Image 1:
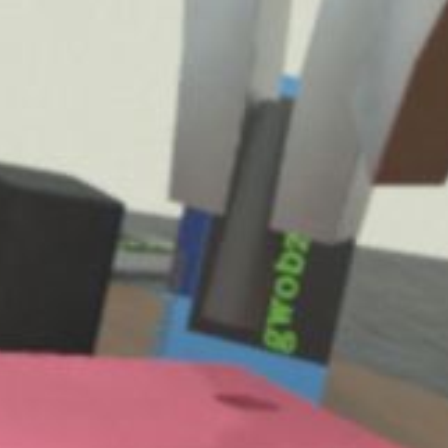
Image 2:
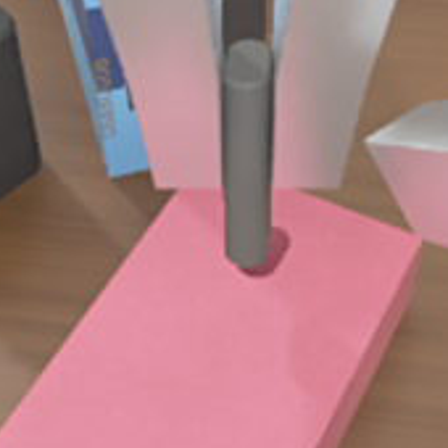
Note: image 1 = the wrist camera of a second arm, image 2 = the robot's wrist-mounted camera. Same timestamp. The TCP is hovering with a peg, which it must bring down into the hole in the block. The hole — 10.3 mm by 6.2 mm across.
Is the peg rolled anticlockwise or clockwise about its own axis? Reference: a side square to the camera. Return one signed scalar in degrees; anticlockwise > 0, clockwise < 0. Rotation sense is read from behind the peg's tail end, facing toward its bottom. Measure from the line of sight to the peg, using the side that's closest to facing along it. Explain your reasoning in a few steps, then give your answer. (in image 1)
Across its bottom, its midline runs from (213, 320) to (245, 331)
Square to the camera, that would run from (211, 320) to (247, 331)
So it's rolled about 26° clockwise
Answer: -26

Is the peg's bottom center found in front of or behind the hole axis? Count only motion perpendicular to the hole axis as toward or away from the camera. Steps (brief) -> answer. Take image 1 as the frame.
Image 1: bottom at (229, 325), hole at (247, 401)
Image 2: bottom at (247, 243), hole at (263, 250)
Let g be the gap along the axis, d the offset away from image 1's camera, and s the offset to the right in image 1
s ≈ -4.5 mm
In image 1 it looks 9.1 mm out along the axis: 0.97 g + 0.24 d = 9.1
In image 2 it looks 0.9 mm out along the axis: 0.61 g + 0.75 d + 0.27 s = 0.9
Solving: g = 10.9 mm, d = -6.0 mm
Answer: In front

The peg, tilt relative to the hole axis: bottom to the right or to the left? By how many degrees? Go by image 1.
Left, 2°

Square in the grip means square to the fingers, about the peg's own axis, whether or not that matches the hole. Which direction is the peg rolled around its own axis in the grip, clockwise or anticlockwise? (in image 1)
Clockwise

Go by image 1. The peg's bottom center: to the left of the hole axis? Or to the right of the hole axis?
Left

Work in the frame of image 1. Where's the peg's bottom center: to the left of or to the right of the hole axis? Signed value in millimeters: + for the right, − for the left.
-4.5

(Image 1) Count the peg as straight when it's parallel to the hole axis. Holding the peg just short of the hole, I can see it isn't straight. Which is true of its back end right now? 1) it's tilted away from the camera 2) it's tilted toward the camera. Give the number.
1

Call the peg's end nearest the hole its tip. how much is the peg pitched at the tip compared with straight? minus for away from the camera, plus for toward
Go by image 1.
+7°

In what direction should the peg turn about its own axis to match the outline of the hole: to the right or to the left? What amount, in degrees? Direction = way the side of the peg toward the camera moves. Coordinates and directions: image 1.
Left, 20°

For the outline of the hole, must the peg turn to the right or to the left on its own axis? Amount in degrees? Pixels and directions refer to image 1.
Left, 20°

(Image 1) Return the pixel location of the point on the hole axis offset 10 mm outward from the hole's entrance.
(262, 331)

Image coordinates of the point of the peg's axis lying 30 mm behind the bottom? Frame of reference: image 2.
(247, 64)

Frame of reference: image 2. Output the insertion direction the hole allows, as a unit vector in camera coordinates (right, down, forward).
[0.00, 0.70, 0.71]

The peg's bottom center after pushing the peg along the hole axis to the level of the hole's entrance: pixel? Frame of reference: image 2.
(247, 290)

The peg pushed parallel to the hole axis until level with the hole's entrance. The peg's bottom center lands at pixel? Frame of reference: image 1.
(212, 403)
